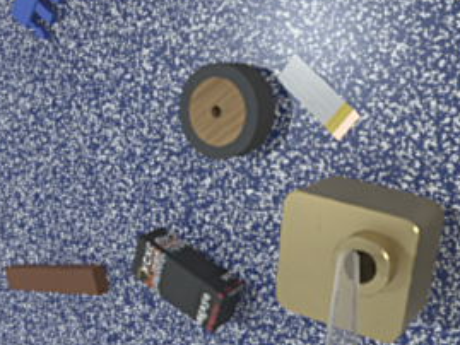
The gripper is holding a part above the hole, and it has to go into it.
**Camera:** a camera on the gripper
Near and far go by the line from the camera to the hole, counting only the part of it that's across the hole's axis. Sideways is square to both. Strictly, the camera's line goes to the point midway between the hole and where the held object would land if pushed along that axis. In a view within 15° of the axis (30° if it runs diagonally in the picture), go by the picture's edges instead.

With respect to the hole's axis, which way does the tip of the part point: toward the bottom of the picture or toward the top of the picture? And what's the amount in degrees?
Up, 13°

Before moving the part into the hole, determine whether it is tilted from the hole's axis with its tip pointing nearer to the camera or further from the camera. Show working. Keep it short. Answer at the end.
Tip at (348,259)
50 mm back along its center line: (344,307)
If it were straight, that would be at (281,308)
The difference has a component of 42.6 px nearer to the camera
At about 2.62 px/mm, that's 42.6 / 2.62 = 16.3 mm
Its back end leans asin(16.3 / 50) = 19° that way, so its tip points further from the camera
So: Further

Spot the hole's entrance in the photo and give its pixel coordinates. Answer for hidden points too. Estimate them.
(360,267)

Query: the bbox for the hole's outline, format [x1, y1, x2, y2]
[343, 249, 376, 284]

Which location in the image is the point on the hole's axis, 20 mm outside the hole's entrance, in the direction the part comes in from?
(337,284)

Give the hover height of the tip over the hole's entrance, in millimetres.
1.9 mm

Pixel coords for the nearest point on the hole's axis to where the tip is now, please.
(357,268)

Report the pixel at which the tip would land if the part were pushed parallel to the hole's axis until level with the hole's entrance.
(350,258)
